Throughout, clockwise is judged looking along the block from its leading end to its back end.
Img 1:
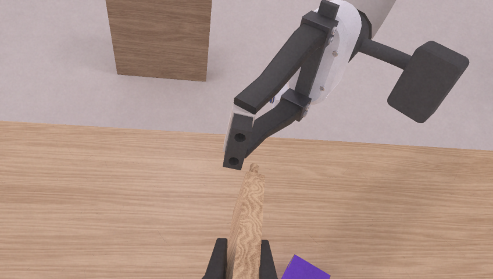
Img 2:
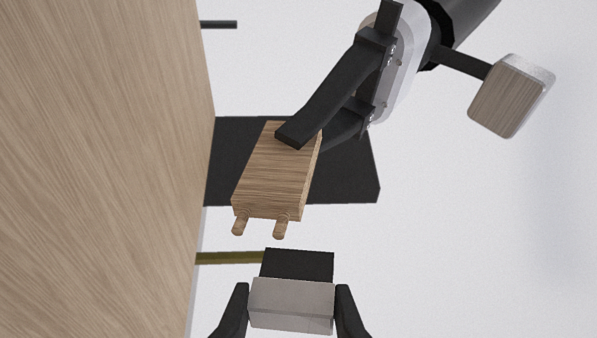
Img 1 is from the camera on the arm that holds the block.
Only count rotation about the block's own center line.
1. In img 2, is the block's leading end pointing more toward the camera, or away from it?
Toward
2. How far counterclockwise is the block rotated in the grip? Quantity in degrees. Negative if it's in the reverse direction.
13
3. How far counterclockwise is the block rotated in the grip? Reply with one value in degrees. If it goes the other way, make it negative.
13
